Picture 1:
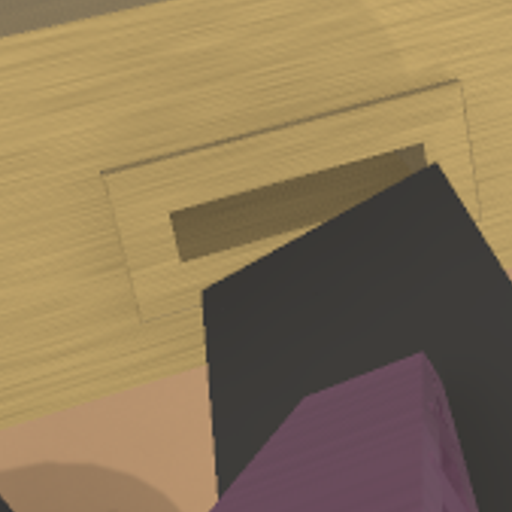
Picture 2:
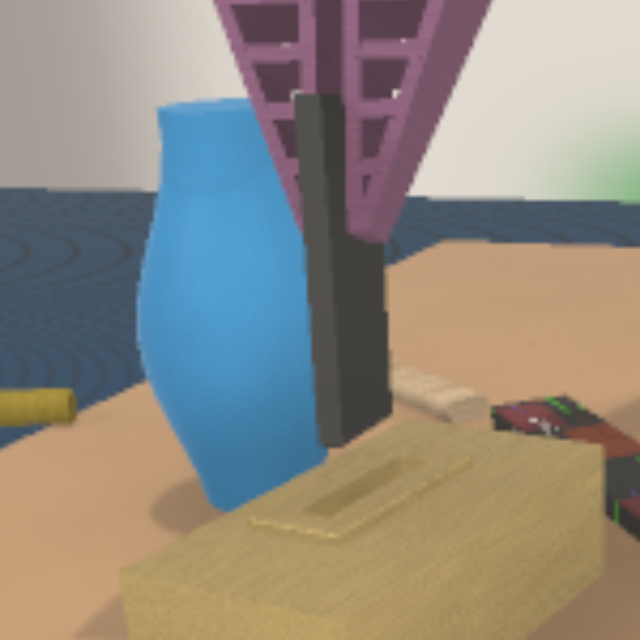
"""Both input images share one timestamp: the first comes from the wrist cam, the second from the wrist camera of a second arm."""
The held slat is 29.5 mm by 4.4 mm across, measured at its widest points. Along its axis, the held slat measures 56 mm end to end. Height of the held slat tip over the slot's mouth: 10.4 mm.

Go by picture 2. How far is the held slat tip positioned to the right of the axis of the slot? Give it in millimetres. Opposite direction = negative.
-0.5
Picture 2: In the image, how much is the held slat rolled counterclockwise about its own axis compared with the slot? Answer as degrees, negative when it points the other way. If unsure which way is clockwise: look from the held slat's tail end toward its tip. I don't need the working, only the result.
17.4
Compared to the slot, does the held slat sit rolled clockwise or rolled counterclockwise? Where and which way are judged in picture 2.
counterclockwise
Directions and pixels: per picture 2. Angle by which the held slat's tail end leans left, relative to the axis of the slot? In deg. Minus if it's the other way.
-1.3
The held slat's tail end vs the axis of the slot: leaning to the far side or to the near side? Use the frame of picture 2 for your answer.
far side
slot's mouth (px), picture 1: (305, 201)
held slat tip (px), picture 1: (328, 239)
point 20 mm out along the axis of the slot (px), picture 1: (350, 271)
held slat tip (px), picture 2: (357, 430)
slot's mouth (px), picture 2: (365, 485)
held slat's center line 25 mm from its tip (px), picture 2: (348, 286)
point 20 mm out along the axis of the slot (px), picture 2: (356, 377)
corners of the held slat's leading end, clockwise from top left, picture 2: (318, 447), (370, 414), (392, 415), (343, 447)
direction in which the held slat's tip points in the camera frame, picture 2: [0.04, 0.94, 0.33]
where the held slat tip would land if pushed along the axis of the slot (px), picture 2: (362, 485)
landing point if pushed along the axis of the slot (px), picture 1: (306, 206)
